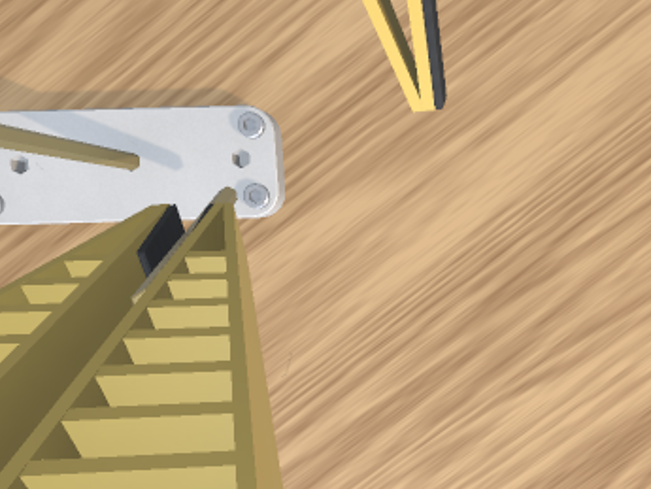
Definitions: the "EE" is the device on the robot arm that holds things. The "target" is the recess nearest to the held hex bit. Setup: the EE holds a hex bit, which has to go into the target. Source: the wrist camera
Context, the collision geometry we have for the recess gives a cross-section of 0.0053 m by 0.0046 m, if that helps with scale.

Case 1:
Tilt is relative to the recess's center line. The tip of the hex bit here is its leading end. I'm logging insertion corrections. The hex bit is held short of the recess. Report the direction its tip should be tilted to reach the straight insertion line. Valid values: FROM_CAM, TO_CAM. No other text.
TO_CAM
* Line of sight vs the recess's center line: 20 degrees

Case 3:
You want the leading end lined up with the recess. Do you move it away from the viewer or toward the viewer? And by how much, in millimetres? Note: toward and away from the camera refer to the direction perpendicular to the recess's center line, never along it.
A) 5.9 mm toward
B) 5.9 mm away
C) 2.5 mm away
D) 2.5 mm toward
C

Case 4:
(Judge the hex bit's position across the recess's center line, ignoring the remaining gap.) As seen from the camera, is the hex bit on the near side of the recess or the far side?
near
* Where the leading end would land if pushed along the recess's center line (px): (244, 197)

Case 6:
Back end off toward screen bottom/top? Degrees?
Toward screen bottom, 13°
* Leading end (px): (228, 194)
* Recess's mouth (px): (241, 158)
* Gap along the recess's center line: 11.1 mm
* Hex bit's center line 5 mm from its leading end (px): (225, 199)
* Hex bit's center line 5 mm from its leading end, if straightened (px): (220, 193)
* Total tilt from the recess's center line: 19 degrees
